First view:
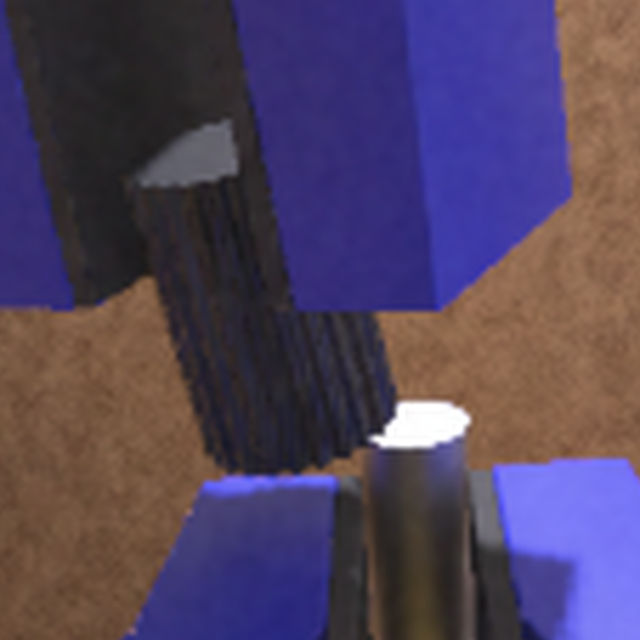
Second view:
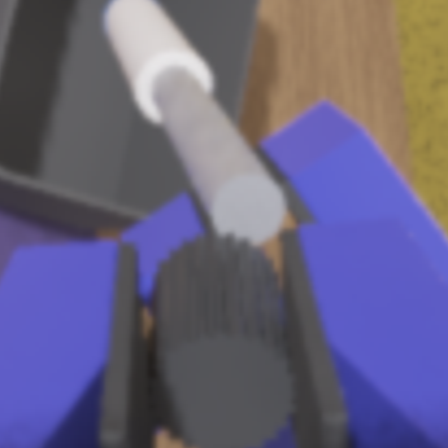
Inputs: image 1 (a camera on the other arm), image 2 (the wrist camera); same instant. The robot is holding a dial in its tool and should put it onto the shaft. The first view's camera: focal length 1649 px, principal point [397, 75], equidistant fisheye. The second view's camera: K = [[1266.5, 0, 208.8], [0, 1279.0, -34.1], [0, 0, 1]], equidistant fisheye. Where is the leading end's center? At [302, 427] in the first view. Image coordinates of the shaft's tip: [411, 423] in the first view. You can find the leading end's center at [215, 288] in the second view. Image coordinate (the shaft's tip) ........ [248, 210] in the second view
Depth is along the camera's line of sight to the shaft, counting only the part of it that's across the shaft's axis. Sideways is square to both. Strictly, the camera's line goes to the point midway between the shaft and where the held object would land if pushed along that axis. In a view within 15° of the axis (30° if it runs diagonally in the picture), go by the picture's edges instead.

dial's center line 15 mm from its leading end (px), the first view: [247, 233]
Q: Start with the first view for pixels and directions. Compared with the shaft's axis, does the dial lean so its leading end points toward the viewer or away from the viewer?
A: away
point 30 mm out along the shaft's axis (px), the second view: [311, 311]
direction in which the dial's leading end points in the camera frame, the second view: [-0.02, -0.24, 0.97]
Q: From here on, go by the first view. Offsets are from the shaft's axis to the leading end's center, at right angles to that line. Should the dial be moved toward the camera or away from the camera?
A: away from the camera
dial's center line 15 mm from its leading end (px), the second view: [220, 361]
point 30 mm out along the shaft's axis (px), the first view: [390, 20]
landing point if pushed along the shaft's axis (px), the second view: [212, 281]
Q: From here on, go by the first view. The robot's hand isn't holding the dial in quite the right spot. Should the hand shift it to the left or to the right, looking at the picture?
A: It should shift it to the right.
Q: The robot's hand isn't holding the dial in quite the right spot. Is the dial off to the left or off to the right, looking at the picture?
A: It's off to the left.
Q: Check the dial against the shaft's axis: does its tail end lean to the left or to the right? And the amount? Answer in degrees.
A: 10.3° left
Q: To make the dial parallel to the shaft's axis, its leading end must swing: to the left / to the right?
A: left
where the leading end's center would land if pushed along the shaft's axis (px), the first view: [305, 455]
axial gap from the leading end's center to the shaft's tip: 2.2 mm
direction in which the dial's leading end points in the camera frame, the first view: [0.23, 0.94, 0.25]
